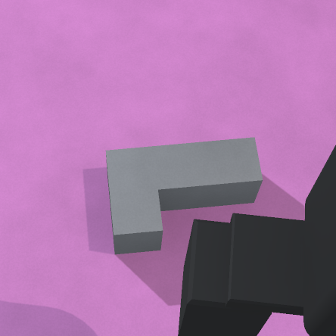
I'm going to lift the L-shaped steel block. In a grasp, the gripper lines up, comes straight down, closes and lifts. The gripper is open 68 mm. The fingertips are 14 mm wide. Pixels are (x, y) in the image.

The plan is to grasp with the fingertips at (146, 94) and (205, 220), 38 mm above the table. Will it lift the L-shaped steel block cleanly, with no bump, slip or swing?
No
